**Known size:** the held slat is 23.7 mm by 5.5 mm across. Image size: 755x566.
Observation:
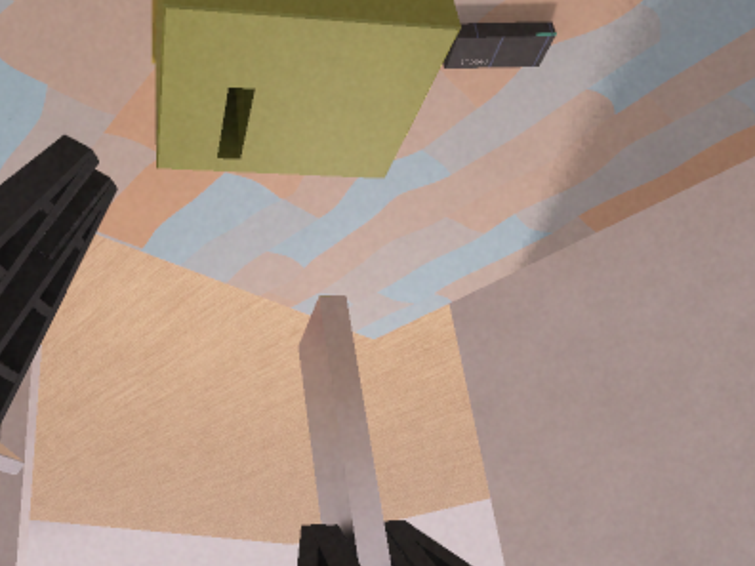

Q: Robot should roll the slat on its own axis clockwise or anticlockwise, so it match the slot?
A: clockwise
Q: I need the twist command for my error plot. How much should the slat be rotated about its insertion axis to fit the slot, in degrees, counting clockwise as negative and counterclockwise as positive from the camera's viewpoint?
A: -2.9°
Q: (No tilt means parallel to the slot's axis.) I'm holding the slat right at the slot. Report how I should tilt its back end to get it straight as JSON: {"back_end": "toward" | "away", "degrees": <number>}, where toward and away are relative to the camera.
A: {"back_end": "toward", "degrees": 1.8}
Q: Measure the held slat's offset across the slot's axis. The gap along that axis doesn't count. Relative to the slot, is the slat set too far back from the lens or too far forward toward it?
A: Too far forward toward the lens, 5.0 mm.
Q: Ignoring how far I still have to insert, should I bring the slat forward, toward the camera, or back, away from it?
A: I should bring it back.
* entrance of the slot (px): (234, 125)
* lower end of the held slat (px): (320, 322)
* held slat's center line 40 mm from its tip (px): (348, 510)
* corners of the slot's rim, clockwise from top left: (228, 87), (255, 88), (240, 159), (216, 158)
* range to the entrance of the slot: 18.5 cm
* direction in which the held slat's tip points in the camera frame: [-0.08, -0.92, 0.38]
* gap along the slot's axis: 61.9 mm
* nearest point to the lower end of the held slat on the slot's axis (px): (250, 339)
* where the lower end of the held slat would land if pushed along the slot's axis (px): (293, 103)
